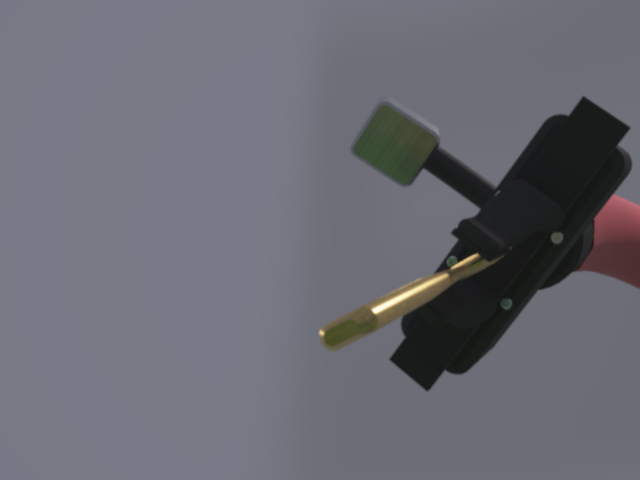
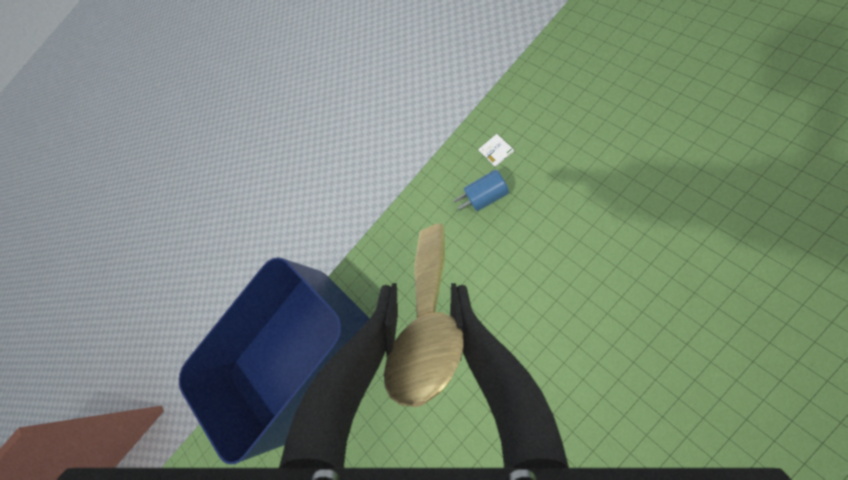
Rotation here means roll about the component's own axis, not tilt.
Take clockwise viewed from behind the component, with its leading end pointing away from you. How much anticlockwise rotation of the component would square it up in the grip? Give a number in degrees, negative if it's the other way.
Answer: -25
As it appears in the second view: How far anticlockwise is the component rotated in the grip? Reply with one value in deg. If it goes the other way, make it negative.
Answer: 25
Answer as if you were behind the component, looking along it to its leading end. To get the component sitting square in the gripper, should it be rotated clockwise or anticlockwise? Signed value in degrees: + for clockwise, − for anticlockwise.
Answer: 25
